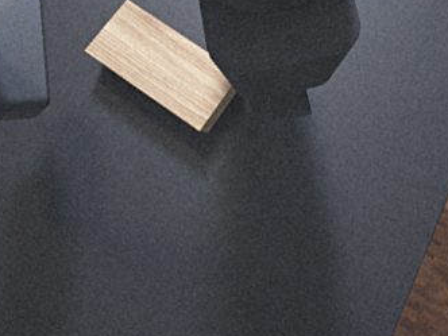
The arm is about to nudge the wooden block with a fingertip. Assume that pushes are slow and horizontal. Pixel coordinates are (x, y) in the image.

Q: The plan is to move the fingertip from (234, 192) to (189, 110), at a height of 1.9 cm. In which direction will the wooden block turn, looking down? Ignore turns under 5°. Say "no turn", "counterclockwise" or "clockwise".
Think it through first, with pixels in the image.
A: In the image, it goes mostly up.
The center of mass is at (168, 66). Projected to the push's height, it's at (164, 64).
The push's line passes through the center of mass.
Pushing up, through the center of mass, slides it with almost no turn.
Answer: no turn
